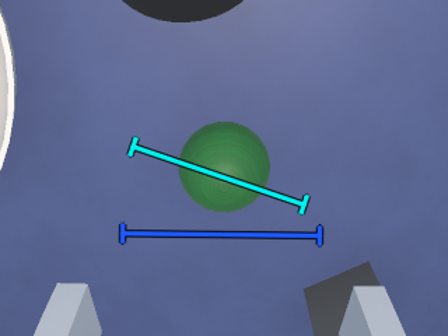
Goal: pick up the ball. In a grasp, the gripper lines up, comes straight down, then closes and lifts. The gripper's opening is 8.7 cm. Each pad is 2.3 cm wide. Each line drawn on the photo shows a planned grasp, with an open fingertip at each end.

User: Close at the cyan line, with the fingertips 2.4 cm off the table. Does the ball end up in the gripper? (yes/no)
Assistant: yes
